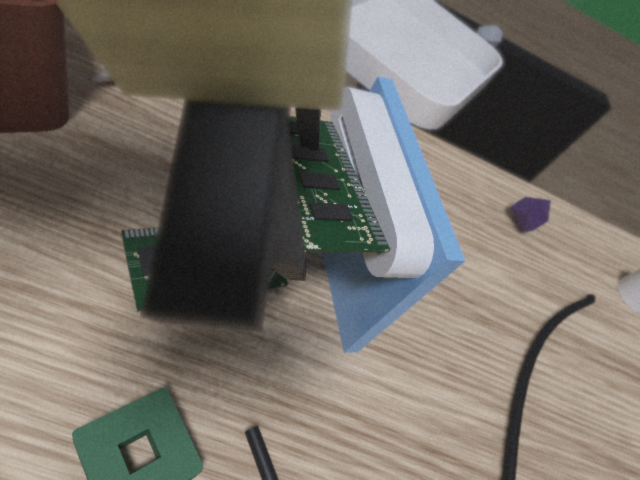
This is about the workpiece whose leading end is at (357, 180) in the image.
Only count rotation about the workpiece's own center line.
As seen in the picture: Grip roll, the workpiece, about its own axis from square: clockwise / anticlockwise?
anticlockwise

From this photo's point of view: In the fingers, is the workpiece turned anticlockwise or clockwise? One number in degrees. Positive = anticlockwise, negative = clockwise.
27.2
